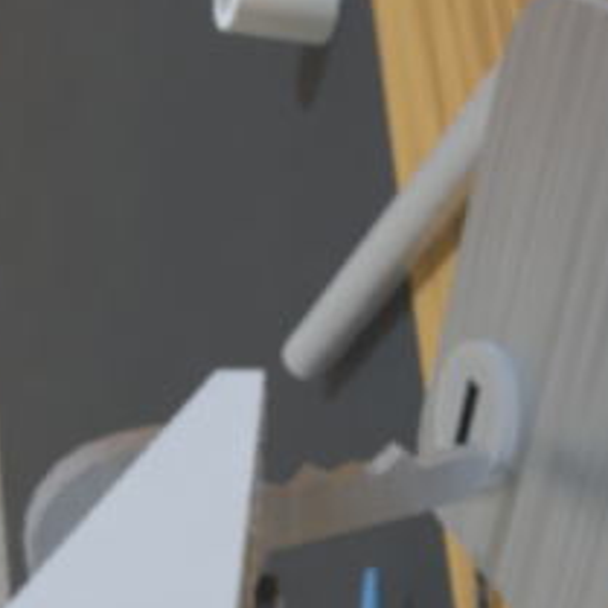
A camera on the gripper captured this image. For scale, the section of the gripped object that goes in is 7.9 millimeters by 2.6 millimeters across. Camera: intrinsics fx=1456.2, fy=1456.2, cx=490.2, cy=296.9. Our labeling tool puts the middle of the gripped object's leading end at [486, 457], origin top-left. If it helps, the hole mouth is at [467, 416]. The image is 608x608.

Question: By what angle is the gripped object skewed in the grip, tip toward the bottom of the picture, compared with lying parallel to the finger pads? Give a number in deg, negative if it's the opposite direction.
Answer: 0

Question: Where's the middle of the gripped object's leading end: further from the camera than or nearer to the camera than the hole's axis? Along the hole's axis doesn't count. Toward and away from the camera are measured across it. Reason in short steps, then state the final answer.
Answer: Tip at [486, 457], hole at [467, 416]
Gap along the axis ≈ 2.3 mm
Pushed straight in, it lands at [505, 457]
Its miss has a component of 38.7 px nearer to the camera
Scale that way ≈ 4.22 px/mm
Offset = 38.7 / 4.22 = 9.2 mm
Answer: Nearer

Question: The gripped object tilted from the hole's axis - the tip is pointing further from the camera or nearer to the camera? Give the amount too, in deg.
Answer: Nearer, 6 degrees

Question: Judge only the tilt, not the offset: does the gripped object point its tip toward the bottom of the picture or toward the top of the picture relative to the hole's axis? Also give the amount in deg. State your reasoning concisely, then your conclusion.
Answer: Tip at [486, 457]
30 mm back along its center line: [213, 524]
If it were straight, that would be at [215, 456]
The difference has a component of 69.2 px toward the bottom of the picture
At about 10.22 px/mm, that's 69.2 / 10.22 = 6.8 mm
Its rear end leans asin(6.8 / 30) = 13° that way, so its tip points toward the top of the picture
Answer: Up, 13 degrees

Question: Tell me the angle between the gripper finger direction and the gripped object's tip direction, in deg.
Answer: 64 degrees

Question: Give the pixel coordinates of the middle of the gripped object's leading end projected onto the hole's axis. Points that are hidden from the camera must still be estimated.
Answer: [448, 416]
